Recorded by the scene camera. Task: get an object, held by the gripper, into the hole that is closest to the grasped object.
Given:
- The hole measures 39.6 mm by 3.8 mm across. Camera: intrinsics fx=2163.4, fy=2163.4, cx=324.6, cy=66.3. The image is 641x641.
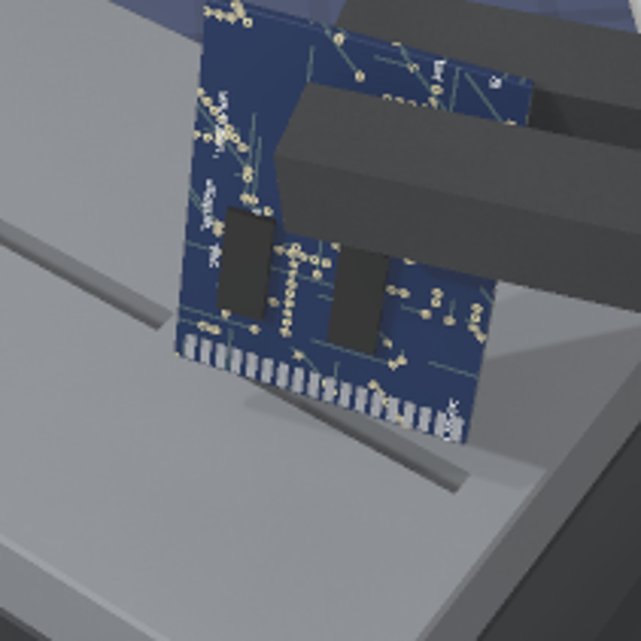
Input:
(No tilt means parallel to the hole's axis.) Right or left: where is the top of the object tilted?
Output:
right

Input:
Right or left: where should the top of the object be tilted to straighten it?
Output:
left

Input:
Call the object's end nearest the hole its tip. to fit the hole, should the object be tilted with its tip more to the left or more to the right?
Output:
right

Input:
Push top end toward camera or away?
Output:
toward

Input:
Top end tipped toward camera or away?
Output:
away

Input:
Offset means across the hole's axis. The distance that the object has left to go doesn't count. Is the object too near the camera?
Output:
Yes

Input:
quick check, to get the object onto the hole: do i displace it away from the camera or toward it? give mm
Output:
away from the camera, 7.1 mm

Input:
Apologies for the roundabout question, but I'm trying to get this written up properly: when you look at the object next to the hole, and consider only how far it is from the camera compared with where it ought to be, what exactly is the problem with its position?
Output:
It's too close to the camera

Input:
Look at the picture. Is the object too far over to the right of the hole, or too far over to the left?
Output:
left

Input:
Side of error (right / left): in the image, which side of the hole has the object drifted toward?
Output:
Left

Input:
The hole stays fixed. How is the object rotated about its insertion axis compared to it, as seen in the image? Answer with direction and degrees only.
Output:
counterclockwise 16 degrees

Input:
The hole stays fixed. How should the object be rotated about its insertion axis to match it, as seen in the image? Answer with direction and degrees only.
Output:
clockwise 16 degrees
